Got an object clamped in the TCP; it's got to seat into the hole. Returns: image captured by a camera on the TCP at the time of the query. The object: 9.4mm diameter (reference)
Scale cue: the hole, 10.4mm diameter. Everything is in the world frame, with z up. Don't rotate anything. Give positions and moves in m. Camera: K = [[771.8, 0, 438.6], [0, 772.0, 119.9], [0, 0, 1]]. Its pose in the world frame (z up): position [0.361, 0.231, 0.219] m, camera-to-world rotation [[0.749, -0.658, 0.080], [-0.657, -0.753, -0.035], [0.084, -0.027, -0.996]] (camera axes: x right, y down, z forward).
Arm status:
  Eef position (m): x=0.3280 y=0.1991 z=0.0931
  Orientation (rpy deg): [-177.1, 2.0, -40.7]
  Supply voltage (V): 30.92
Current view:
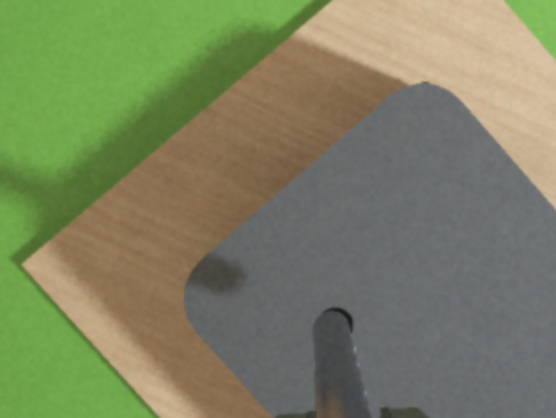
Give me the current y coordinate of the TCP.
0.1991

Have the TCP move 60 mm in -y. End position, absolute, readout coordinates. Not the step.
x=0.3280 y=0.1391 z=0.0931
